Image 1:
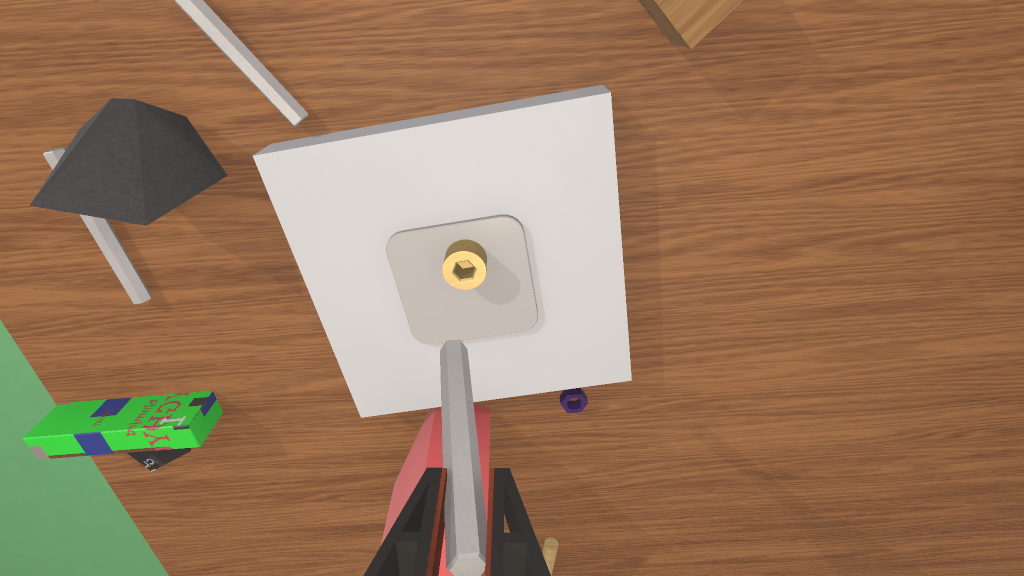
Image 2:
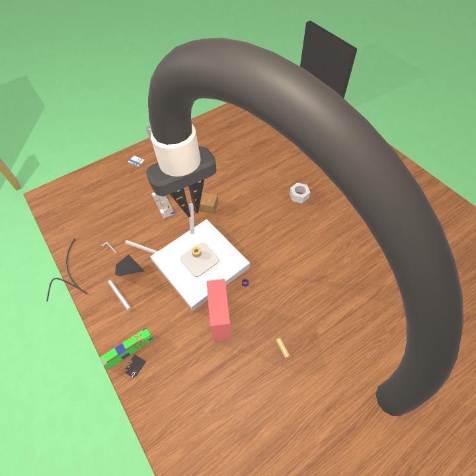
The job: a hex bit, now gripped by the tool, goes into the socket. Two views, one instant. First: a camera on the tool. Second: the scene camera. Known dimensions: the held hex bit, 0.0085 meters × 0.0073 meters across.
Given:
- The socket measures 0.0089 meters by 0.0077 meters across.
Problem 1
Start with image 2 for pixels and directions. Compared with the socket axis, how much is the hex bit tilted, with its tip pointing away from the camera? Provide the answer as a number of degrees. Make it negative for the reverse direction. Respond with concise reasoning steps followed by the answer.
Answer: If it were straight, the hex bit would be seen about 35° from end-on
It's seen about 39° from end-on
Its rear end leans 39 - 35 = 4° farther from the camera, so its tip points closer to the camera
=> -4

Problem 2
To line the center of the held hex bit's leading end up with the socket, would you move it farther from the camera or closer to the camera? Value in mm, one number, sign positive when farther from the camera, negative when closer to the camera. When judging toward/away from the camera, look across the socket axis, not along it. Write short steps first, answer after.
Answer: Image 2: tip at [192, 232], socket at [196, 250]
Image 1: tip at [453, 349], socket at [464, 270]
Let g be the gap along the axis, d the offset away from image 2's camera, and s the offset to the right in image 2
s ≈ -0.1 mm
In image 2 it looks 32.8 mm out along the axis: 0.53 g + 0.85 d = 32.8
In image 1 it looks 24.4 mm out along the axis: 0.47 g - 0.88 d + 0.1 s = 24.4
Solving: g = 57.3 mm, d = 2.9 mm
=> -2.9

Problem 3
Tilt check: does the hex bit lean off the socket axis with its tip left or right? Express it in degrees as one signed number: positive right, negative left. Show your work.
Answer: Tip at [192, 232]
50 mm back along its center line: [191, 214]
If it were straight, that would be at [188, 216]
The difference has a component of 3.3 px right
At about 0.6 px/mm, that's 3.3 / 0.6 = 5.5 mm
Its rear end leans asin(5.5 / 50) = 6° that way, so its tip points left
=> -6

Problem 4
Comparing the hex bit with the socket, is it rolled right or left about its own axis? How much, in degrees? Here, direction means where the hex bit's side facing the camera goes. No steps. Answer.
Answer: 11° left
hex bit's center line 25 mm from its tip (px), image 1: [457, 401]
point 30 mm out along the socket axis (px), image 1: [458, 309]
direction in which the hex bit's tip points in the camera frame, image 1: [-0.14, -0.46, 0.88]
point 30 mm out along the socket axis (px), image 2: [194, 242]
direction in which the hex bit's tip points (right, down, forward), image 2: [-0.08, 0.62, 0.78]
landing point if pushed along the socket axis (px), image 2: [195, 249]
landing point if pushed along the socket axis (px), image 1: [465, 264]

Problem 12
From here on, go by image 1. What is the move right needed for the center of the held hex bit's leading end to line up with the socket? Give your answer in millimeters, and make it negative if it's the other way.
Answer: -0.2
